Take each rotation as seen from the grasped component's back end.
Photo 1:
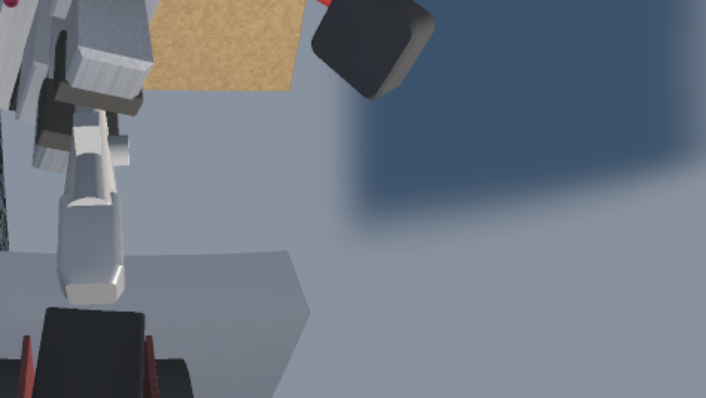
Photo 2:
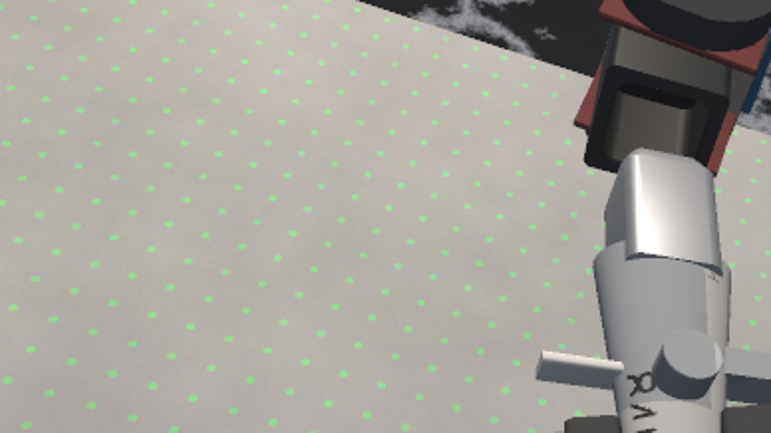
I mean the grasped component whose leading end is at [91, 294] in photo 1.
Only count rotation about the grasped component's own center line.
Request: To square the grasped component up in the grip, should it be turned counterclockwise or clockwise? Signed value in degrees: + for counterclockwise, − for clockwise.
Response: +20
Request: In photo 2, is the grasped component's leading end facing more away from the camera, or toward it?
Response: Away
